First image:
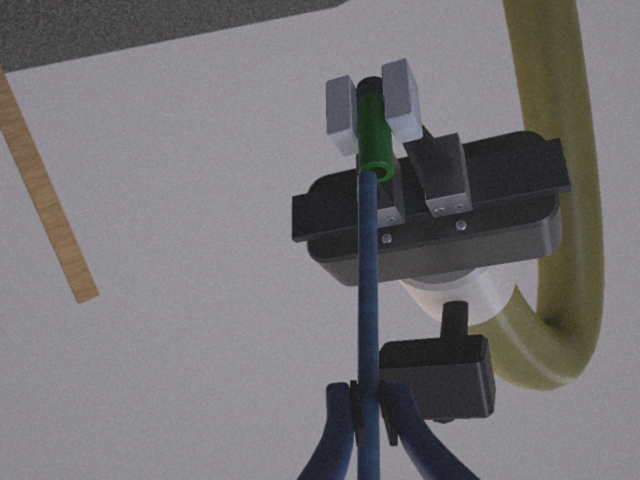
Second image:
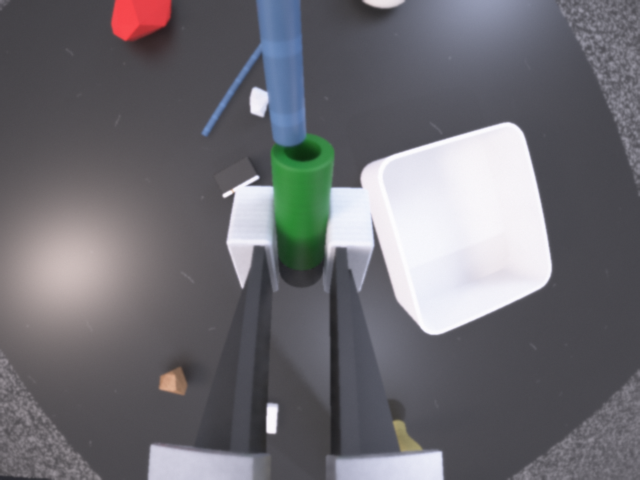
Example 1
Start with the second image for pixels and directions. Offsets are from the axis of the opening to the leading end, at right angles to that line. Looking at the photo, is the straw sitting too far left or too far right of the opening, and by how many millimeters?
Too far left, 2 mm
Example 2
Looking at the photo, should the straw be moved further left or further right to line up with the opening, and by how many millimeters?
Further right, 2 mm
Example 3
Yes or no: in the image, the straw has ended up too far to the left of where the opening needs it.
Yes
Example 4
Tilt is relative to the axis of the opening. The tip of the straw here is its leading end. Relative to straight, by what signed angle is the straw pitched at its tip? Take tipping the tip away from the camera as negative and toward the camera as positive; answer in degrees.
-5°
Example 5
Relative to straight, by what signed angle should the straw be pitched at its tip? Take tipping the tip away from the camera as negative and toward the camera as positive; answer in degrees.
+5°
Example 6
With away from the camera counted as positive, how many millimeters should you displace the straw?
-2 mm
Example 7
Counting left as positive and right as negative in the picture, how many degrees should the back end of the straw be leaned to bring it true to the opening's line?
-3°
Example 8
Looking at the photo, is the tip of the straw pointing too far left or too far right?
It's pointing too far right.
